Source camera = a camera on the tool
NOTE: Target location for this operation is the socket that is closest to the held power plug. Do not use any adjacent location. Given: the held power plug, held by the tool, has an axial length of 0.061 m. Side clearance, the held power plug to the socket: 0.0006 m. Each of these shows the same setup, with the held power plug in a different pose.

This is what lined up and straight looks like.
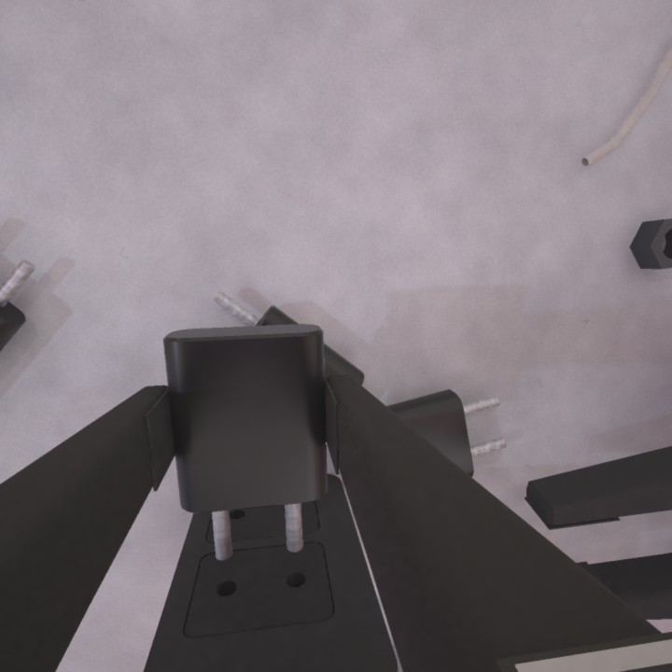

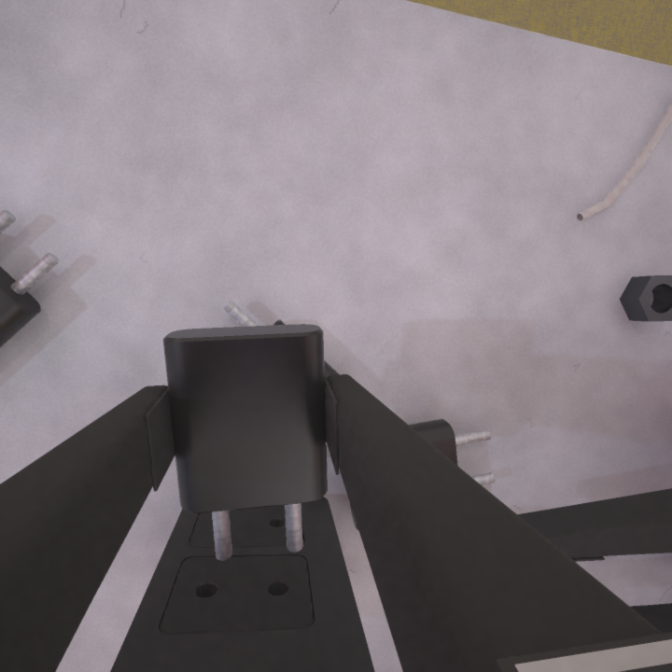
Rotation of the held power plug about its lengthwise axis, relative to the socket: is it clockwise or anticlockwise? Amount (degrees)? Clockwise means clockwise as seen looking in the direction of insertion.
0 deg

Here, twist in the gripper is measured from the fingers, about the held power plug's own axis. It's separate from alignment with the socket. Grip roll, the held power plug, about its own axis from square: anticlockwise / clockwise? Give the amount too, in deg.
0 deg

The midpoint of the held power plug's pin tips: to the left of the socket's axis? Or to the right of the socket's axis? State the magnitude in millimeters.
4.1 mm right

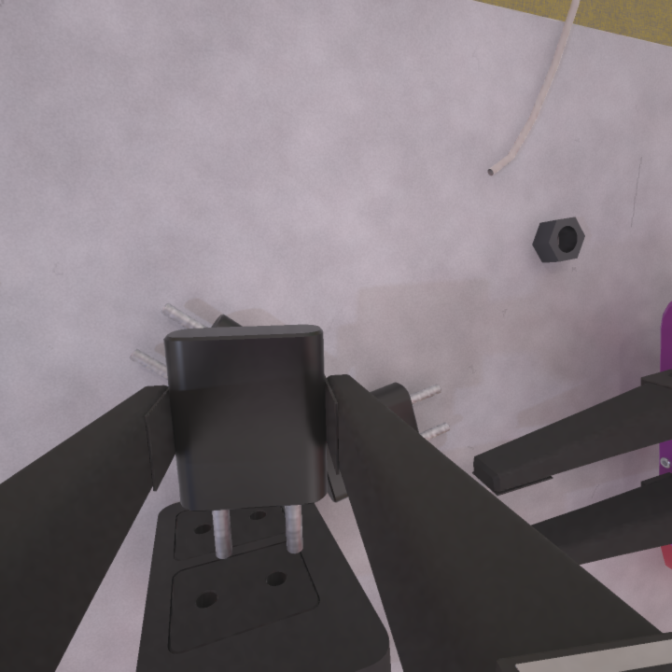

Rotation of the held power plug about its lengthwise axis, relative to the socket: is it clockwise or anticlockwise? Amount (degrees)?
14 deg clockwise

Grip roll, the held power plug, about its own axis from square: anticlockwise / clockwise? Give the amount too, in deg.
3 deg clockwise

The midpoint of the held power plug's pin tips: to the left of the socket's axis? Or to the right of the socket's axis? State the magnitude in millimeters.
5.8 mm right

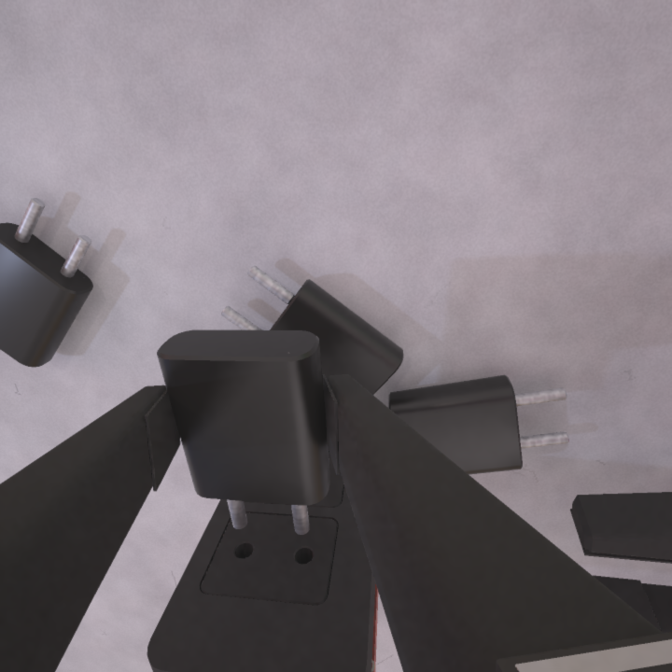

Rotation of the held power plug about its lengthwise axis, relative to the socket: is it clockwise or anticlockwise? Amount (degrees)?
1 deg clockwise

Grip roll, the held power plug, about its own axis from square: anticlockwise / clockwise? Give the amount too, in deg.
16 deg clockwise

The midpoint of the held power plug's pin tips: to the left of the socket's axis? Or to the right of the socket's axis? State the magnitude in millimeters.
0.4 mm right

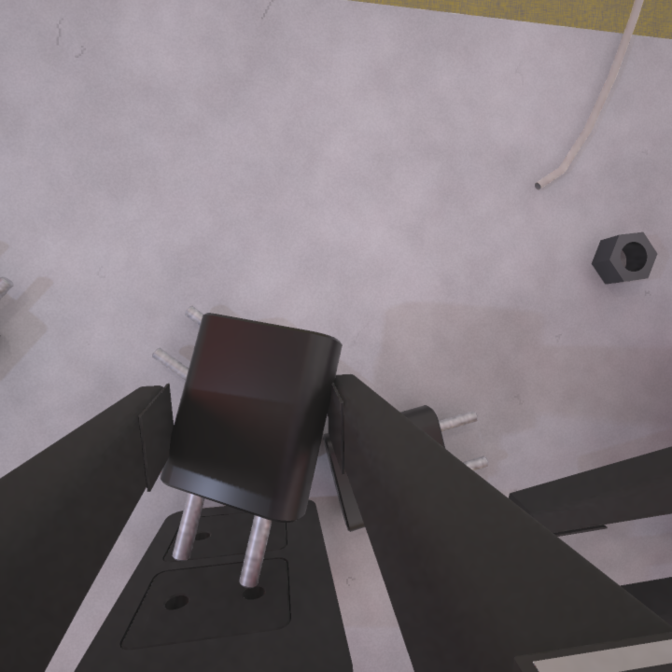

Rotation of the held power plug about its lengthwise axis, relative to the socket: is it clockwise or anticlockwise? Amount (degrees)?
24 deg clockwise

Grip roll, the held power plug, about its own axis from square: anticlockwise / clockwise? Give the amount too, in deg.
23 deg clockwise

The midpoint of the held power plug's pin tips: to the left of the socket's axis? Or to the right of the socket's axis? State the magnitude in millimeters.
0.2 mm left

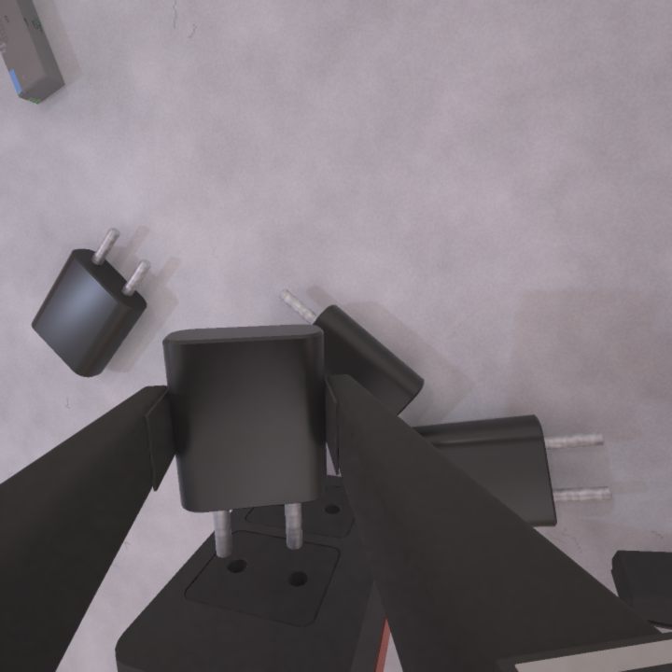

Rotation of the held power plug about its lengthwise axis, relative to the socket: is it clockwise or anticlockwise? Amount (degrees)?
24 deg anticlockwise

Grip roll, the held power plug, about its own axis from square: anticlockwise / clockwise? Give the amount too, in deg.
0 deg

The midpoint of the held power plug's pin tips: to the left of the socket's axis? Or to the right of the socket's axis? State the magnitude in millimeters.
1.5 mm left

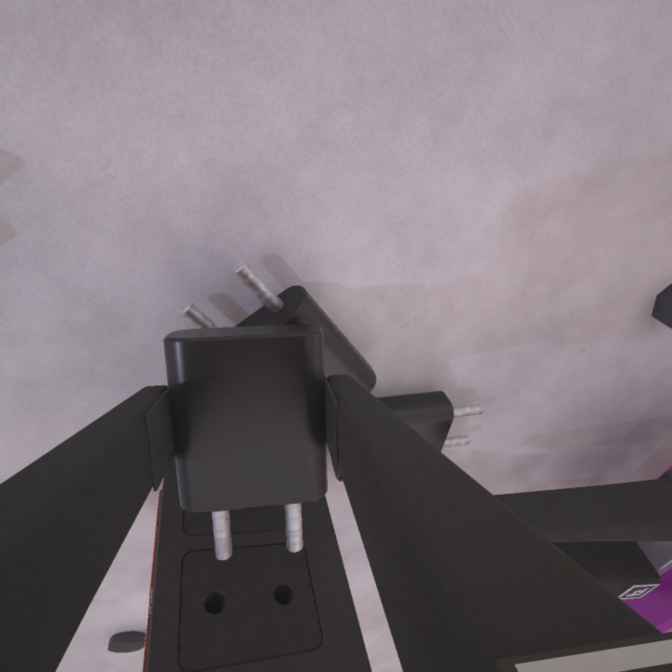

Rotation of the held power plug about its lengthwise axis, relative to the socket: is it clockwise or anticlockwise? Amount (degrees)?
10 deg clockwise

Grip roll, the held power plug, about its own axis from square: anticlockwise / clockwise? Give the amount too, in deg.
0 deg
